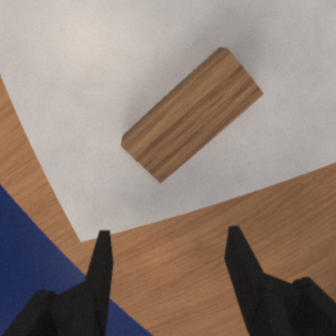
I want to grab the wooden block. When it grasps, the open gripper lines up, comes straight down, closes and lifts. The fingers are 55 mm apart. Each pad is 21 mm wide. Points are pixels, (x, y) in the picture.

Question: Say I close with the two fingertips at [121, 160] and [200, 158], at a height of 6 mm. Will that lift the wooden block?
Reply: No.
